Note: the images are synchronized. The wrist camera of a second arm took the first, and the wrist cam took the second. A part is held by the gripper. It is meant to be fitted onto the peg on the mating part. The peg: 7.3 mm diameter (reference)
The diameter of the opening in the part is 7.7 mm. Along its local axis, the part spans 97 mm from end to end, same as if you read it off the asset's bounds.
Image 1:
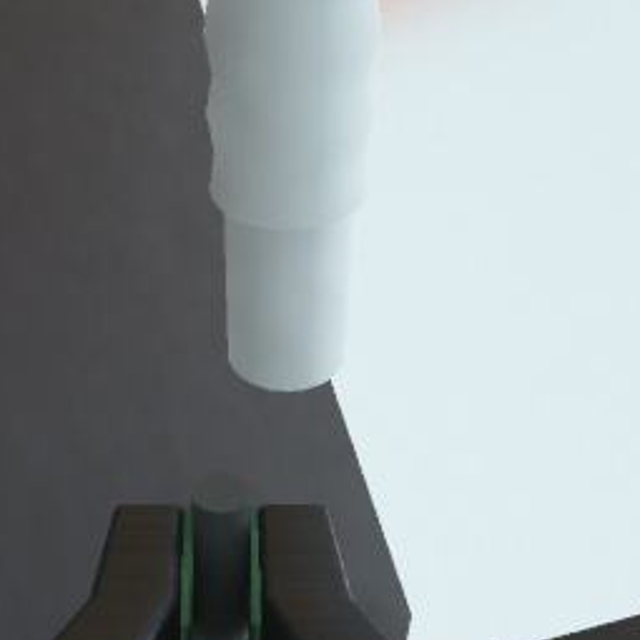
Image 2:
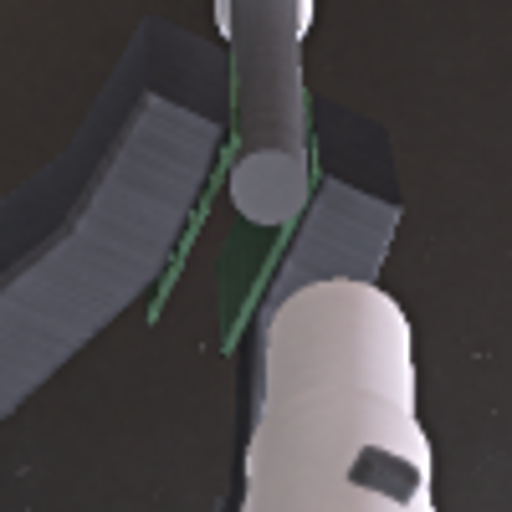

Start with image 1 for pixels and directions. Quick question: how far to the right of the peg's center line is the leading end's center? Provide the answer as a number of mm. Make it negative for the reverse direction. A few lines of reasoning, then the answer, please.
Leading end at (286, 354), peg at (220, 492)
Gap along the axis ≈ 21.8 mm
Pushed straight on, it lands at (279, 500)
Its miss has a component of 58.7 px to the right
Scale that way ≈ 8.16 px/mm
Offset = 58.7 / 8.16 = 7.2 mm
Answer: +7.2
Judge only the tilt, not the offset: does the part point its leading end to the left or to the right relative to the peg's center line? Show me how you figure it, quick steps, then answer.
Leading end at (286, 354)
30 mm back along its center line: (290, 89)
If it were straight, that would be at (300, 84)
The difference has a component of 9.4 px to the left
At about 11.16 px/mm, that's 9.4 / 11.16 = 0.8 mm
Its tail end leans asin(0.8 / 30) = 2° that way, so its leading end points to the right
Answer: Right
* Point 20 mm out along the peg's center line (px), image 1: (220, 360)
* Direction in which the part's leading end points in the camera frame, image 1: [0.03, 0.66, 0.75]
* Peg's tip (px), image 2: (269, 187)
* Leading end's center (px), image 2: (338, 344)
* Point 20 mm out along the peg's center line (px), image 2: (273, 288)
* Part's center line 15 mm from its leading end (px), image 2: (338, 433)
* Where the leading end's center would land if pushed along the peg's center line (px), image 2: (330, 232)
